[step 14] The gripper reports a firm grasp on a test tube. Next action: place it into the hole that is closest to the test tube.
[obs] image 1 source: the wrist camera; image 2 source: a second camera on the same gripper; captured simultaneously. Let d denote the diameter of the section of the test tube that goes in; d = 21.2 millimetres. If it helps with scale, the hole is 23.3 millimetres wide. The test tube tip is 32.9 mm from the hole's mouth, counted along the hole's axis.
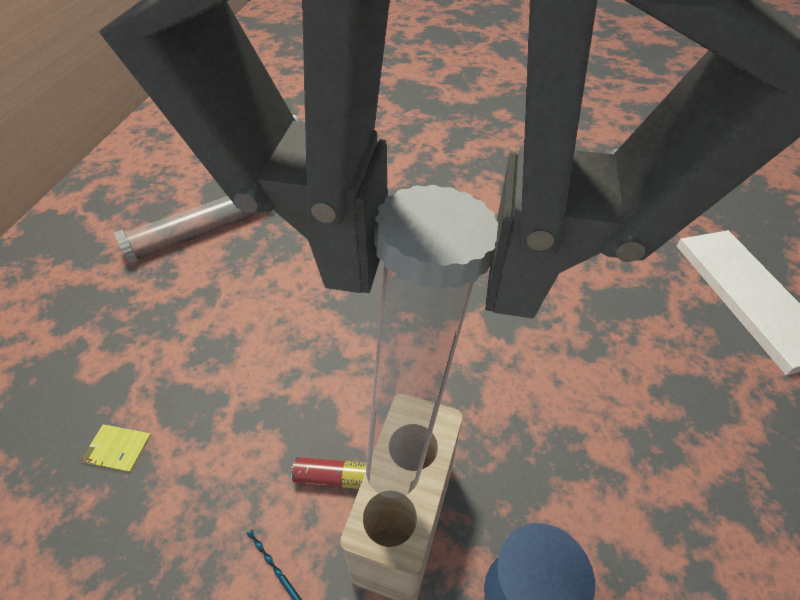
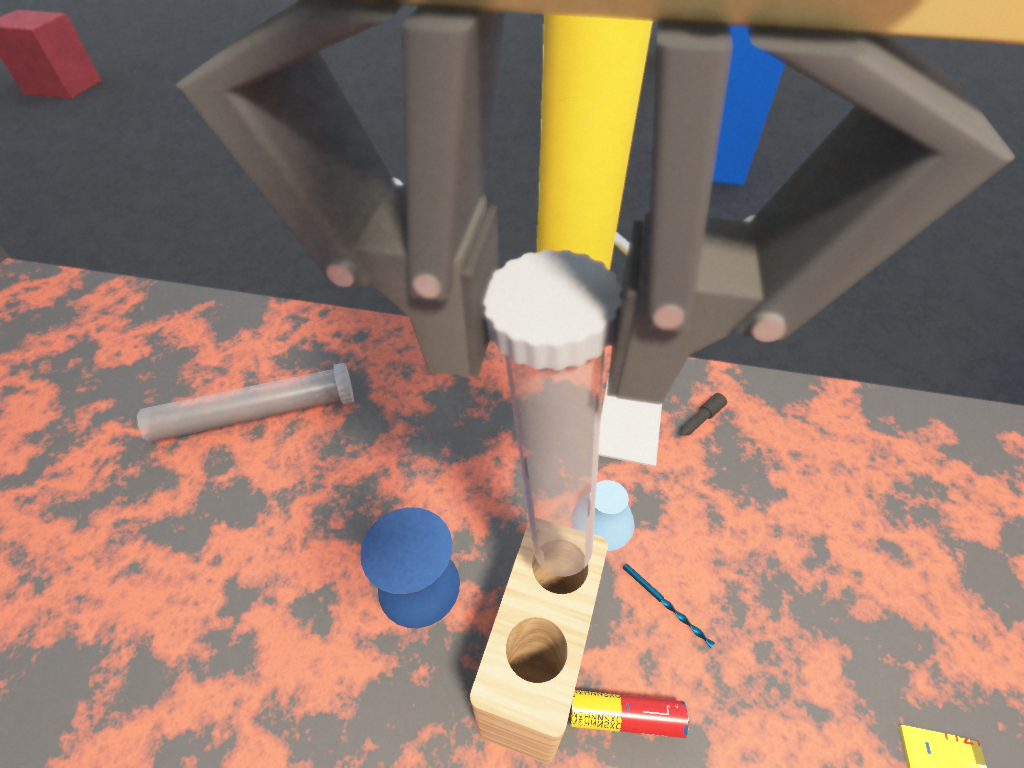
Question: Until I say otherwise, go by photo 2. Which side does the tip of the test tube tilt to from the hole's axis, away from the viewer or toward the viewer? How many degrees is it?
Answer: 3° away

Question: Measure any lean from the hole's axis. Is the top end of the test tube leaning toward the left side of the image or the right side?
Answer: Left side

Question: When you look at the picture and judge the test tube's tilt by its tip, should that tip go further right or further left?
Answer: The tip should go further left.

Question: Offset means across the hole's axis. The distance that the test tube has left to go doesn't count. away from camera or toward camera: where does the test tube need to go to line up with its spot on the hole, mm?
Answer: away from camera, 7.2 mm
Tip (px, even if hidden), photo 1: (392, 471)
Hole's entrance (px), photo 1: (389, 517)
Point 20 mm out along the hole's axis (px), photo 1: (389, 501)
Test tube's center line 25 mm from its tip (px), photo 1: (398, 441)
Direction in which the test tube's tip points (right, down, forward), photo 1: [-0.09, 0.67, 0.73]
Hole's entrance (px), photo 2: (560, 566)
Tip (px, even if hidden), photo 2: (562, 548)
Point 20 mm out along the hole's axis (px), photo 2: (563, 545)
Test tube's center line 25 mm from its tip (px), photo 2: (561, 518)
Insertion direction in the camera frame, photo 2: [0.00, 0.65, 0.76]
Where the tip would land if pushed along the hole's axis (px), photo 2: (557, 582)
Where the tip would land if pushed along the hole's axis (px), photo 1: (393, 501)

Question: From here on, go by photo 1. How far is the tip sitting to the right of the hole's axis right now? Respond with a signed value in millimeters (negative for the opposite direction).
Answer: 1.9

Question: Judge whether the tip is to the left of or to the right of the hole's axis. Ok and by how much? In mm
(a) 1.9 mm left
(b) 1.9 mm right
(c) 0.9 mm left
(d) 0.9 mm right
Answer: b

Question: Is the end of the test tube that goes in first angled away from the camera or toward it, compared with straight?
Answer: toward

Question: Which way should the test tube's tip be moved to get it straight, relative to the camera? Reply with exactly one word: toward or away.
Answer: away
